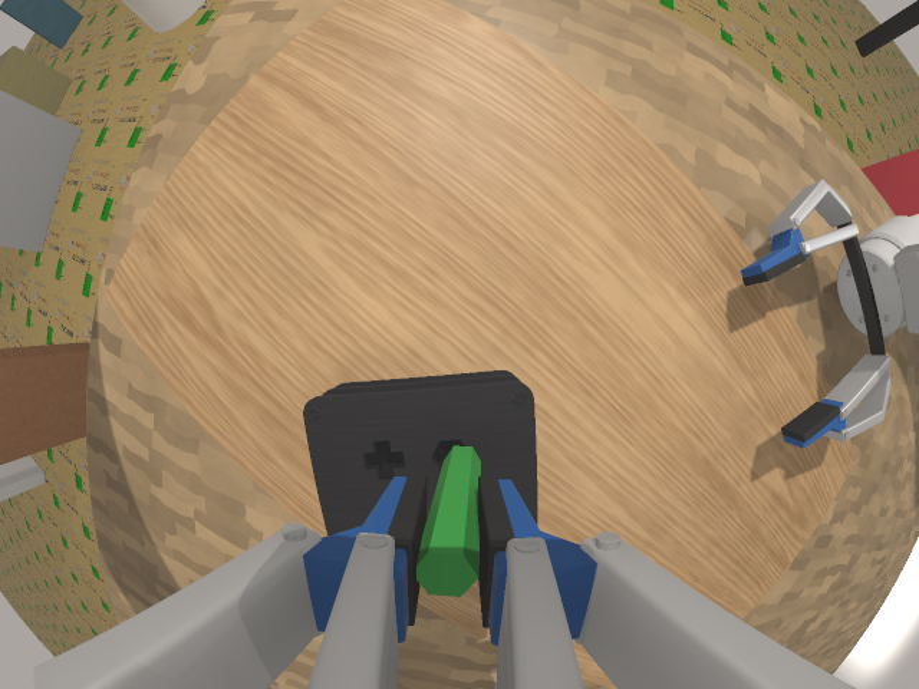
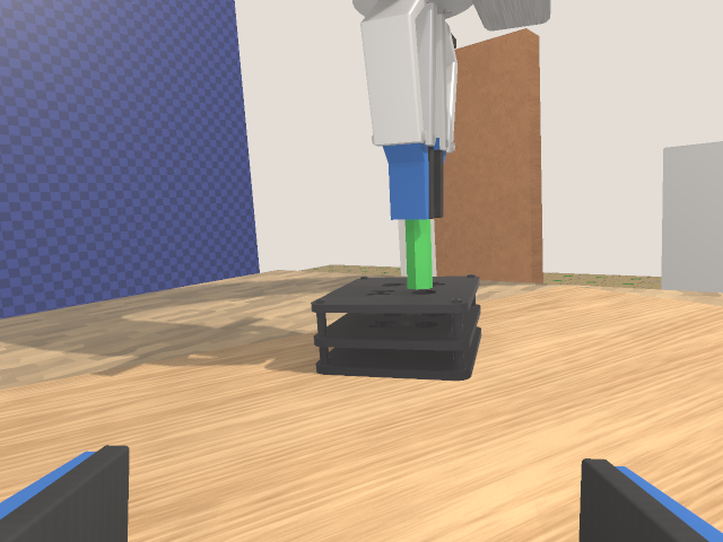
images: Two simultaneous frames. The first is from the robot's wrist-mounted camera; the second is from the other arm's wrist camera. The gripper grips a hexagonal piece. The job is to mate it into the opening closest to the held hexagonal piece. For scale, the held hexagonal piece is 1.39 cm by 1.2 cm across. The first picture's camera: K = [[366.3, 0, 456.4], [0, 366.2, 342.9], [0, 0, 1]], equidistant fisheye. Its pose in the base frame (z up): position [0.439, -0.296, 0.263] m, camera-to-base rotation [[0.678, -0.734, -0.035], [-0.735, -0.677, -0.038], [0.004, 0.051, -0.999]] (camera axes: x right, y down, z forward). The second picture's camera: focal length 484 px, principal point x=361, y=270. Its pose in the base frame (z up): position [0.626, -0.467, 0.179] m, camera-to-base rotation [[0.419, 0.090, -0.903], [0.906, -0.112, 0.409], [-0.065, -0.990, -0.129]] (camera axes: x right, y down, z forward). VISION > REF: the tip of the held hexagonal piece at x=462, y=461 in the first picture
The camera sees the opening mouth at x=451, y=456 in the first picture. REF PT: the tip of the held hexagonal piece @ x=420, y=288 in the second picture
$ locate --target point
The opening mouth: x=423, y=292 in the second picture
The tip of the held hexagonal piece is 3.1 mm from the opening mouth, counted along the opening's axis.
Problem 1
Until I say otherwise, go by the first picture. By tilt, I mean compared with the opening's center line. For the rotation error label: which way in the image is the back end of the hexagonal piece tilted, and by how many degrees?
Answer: Left, 4°
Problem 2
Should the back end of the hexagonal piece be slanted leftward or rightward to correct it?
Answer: It should be slanted rightward.
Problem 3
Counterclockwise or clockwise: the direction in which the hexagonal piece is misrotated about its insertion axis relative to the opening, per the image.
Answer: clockwise
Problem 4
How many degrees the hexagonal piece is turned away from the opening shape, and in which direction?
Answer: 7° clockwise
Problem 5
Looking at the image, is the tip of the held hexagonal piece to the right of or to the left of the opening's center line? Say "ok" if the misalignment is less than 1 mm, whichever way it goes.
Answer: right
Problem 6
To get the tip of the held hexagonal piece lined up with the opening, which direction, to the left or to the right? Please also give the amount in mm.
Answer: 4.2 mm left
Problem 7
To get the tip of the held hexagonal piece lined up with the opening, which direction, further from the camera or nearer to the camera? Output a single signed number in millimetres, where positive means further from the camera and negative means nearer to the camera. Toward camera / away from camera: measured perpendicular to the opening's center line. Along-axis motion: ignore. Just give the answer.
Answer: -0.7
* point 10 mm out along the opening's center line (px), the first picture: x=451, y=466
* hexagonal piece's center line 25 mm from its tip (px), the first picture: x=458, y=490
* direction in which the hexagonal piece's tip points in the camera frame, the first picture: [0.07, -0.06, 1.00]
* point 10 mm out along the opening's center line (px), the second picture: x=422, y=274
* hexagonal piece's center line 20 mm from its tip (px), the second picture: x=418, y=251
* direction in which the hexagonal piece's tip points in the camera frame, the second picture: [0.04, 1.00, 0.06]
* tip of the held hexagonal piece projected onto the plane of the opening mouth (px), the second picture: x=420, y=293
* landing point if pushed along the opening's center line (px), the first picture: x=462, y=458
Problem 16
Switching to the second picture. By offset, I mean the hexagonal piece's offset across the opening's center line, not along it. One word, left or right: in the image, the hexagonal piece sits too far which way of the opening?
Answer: left
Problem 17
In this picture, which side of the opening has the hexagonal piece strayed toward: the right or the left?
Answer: It has strayed toward the left.
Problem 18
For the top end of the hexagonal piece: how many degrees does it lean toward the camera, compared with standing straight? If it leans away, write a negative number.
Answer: -4°
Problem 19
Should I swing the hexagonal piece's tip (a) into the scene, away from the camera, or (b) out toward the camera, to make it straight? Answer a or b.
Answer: a
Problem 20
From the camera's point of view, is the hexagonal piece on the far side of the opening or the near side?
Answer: The near side
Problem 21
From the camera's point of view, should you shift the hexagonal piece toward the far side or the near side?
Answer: The far side
